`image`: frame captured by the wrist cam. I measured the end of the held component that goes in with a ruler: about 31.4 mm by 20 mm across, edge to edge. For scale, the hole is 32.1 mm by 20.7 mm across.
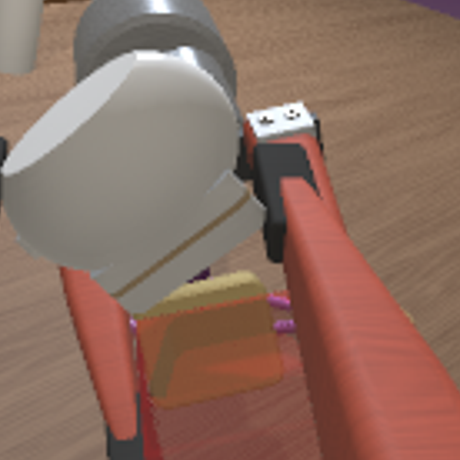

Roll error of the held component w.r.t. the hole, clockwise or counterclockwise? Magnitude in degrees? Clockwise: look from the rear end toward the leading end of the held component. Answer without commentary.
Clockwise, 3°
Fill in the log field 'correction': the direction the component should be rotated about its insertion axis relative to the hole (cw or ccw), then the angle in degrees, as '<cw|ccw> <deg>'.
ccw 3
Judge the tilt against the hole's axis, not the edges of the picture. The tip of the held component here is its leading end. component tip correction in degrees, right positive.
-30
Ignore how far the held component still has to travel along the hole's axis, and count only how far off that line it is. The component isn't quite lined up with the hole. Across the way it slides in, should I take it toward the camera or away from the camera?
toward
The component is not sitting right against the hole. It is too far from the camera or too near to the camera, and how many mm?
Too far from the camera, by 9.7 mm.
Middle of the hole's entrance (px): (232, 342)
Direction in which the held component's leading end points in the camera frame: [0.67, 0.68, 0.31]
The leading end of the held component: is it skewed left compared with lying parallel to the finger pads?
No
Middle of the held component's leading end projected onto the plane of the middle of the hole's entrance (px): (213, 310)
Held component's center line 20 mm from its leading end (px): (124, 168)
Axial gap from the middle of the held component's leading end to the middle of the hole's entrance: 16.1 mm
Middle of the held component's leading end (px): (198, 240)
